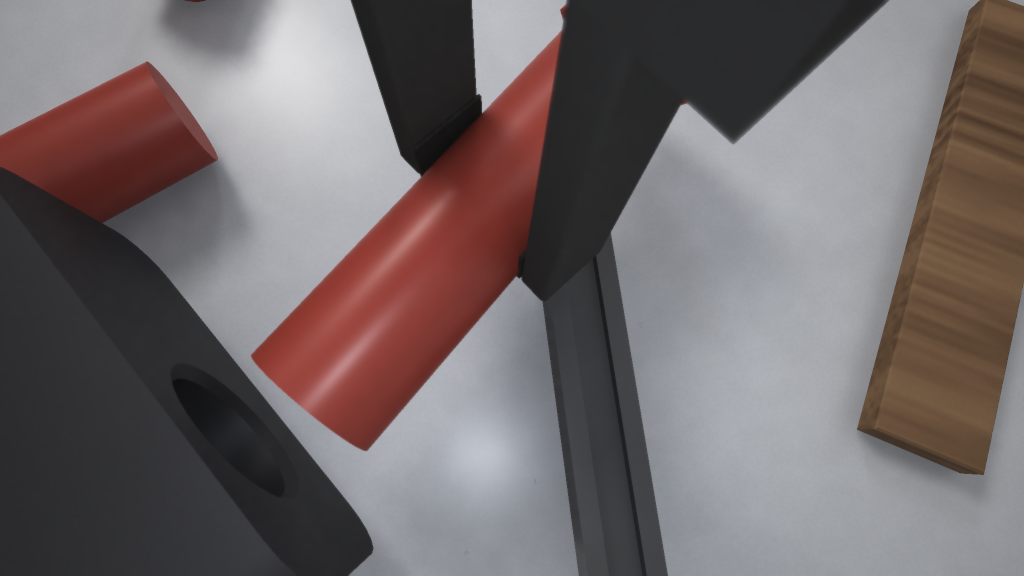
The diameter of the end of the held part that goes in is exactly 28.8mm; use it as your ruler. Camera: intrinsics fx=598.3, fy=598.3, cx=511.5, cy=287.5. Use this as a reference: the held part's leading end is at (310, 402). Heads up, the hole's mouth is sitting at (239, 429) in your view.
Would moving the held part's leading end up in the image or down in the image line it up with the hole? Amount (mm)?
4.8 mm up
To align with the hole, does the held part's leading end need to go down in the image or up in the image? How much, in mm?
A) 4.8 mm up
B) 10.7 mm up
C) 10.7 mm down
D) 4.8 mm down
A
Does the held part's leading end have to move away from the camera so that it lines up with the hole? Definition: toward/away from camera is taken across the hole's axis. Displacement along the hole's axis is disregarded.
no
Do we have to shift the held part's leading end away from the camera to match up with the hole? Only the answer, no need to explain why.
no
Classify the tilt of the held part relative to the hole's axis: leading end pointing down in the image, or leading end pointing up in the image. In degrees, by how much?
8.0° down
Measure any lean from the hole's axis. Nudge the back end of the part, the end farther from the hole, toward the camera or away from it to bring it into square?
Toward the camera
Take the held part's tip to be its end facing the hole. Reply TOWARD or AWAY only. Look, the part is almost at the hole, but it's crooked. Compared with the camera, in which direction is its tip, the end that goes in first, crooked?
TOWARD
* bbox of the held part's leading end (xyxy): [251, 354, 367, 450]
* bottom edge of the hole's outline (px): (291, 486)
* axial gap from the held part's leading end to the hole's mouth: 12.3 mm
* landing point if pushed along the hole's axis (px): (258, 447)
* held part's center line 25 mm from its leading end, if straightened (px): (410, 318)
